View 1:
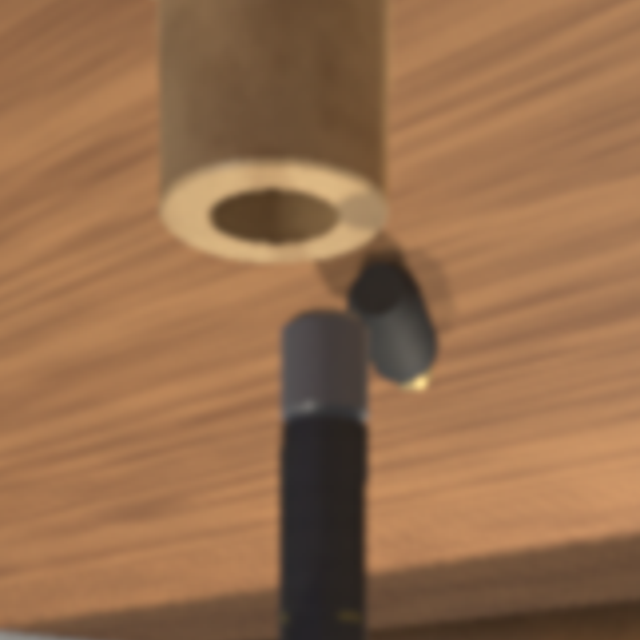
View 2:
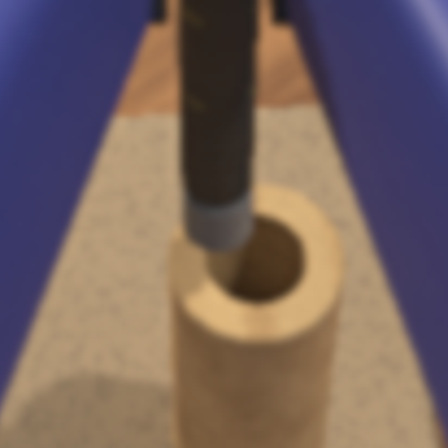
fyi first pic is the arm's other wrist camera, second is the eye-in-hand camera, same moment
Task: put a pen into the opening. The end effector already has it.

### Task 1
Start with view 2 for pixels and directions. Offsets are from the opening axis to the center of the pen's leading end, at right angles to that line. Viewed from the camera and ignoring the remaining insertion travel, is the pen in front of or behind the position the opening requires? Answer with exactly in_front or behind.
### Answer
in_front

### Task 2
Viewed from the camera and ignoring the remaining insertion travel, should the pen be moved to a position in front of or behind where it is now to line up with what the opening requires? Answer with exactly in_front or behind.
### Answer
behind

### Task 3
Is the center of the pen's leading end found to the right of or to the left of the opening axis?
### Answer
left

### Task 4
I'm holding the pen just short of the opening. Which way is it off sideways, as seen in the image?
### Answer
Left.

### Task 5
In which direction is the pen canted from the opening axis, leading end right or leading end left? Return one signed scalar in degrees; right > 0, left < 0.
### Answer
0

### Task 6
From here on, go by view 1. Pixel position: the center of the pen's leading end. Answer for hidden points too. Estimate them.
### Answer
(324, 320)

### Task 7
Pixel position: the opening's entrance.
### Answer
(274, 218)

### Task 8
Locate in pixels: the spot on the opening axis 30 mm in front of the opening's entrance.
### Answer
(272, 557)

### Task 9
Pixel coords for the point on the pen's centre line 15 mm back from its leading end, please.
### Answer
(323, 492)

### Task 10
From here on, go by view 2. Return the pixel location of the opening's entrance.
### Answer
(256, 258)

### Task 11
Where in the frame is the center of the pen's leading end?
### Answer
(216, 225)

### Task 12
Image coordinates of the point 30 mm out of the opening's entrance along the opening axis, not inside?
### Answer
(262, 99)

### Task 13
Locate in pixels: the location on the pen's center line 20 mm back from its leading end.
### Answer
(217, 116)

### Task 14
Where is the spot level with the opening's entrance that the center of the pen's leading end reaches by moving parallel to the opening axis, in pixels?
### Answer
(216, 271)

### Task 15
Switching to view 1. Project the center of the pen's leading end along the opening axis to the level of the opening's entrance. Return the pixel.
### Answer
(325, 209)

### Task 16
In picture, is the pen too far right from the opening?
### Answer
Yes

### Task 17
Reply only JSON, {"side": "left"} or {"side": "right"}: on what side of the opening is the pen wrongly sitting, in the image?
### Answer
{"side": "right"}

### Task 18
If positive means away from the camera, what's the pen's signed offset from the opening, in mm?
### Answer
-1.9 mm

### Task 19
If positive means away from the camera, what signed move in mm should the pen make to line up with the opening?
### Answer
+1.9 mm
